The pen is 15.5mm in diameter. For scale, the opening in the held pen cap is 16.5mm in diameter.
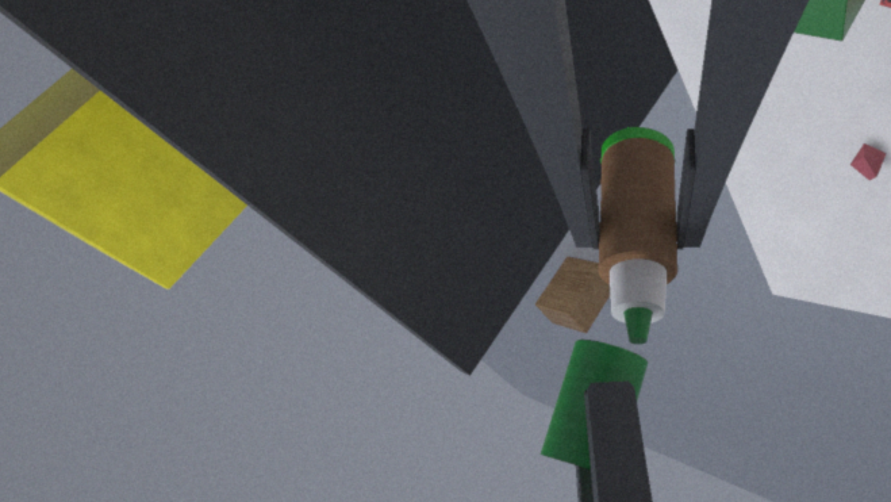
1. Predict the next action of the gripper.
Tilt the held pen cap's back end 15° right and 11° closer to the camera, pivoting on its leading end. Shift the held pen cap 6.6 mm right and 3.4 mm farther from the camera. Then slide it straight on.
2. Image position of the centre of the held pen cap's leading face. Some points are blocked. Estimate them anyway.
x=612, y=351
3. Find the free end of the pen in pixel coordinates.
x=638, y=341
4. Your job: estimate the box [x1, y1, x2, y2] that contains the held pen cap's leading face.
[575, 338, 648, 363]
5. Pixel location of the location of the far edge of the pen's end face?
x=637, y=344
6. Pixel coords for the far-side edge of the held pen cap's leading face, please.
x=614, y=358
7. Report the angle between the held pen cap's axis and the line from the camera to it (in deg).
80
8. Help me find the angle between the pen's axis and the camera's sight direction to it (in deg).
67
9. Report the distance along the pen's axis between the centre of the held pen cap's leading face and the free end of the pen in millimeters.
4.4 mm
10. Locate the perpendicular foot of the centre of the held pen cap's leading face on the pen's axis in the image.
x=638, y=356
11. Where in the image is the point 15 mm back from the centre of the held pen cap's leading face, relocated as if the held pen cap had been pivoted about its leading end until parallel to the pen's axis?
x=610, y=410
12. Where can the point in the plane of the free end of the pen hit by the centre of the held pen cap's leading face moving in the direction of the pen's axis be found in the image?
x=612, y=335
